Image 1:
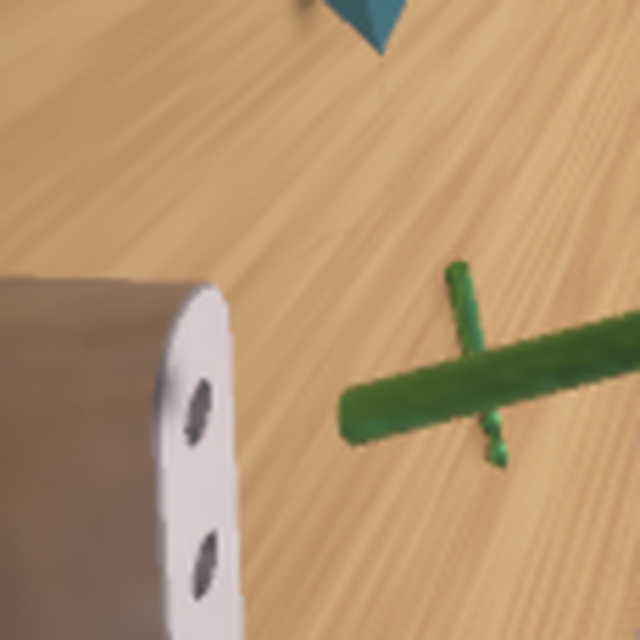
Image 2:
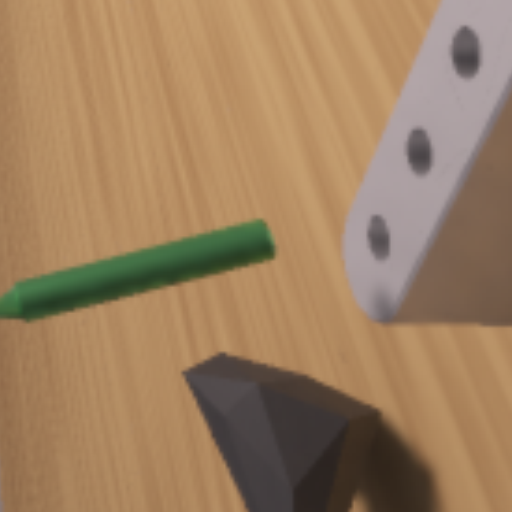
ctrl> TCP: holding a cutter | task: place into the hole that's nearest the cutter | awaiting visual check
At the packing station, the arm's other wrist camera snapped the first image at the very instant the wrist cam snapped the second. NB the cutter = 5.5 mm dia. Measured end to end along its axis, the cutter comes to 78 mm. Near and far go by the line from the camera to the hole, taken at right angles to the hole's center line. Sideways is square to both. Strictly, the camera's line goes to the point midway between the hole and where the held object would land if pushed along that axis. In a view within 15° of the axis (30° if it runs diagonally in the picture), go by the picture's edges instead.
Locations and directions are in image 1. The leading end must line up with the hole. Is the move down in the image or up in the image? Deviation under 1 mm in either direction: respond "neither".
neither
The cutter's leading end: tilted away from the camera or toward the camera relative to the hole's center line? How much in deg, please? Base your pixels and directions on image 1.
away, 15°
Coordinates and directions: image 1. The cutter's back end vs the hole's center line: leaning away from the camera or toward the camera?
toward
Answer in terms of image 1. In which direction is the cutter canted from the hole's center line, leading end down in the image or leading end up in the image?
down
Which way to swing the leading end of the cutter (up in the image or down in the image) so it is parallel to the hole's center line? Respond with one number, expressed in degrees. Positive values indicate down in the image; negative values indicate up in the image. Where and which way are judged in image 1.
-14
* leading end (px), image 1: [347, 417]
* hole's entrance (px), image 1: [198, 413]
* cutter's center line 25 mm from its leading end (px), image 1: [584, 354]
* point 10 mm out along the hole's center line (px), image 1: [301, 416]
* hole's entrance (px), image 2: [378, 238]
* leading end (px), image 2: [270, 237]
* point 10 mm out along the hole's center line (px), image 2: [304, 237]
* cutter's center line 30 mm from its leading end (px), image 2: [53, 294]
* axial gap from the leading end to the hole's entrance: 0.0146 m
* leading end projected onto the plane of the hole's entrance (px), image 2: [379, 239]
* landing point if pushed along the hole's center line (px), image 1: [197, 413]
